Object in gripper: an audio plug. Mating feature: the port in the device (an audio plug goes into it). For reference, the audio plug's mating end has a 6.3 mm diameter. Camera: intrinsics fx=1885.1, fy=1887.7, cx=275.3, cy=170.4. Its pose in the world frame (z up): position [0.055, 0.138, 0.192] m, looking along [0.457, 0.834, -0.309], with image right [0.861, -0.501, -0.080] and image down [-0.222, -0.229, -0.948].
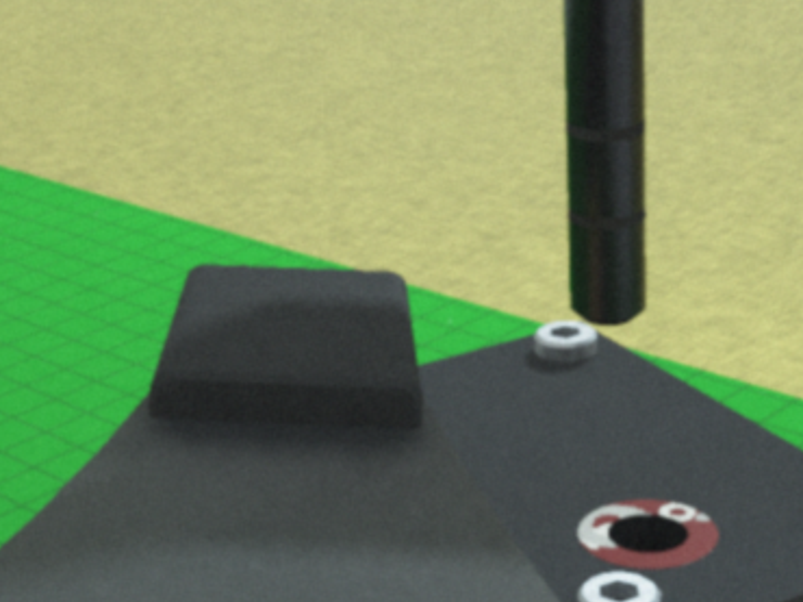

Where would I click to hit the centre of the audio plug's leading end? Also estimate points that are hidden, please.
(608,315)
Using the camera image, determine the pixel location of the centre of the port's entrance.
(647,533)
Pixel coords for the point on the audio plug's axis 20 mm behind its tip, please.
(604,87)
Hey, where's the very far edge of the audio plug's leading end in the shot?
(607,303)
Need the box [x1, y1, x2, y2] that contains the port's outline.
[607, 514, 688, 553]
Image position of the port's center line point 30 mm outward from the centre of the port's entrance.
(640,211)
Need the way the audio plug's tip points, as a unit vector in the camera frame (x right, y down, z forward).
[0.07, 0.94, 0.35]
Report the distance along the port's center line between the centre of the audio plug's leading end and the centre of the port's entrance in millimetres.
21 mm
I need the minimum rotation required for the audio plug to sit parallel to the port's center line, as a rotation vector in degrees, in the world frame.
[-2, 1, 0]
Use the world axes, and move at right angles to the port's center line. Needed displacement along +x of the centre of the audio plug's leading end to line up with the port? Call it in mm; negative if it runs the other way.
+3
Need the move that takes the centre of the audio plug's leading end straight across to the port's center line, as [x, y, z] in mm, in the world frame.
[3.3, -0.6, 0.0]
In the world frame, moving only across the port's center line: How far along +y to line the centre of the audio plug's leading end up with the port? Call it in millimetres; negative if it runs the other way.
-1
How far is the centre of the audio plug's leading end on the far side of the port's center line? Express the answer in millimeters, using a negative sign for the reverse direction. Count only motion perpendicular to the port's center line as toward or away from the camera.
-2
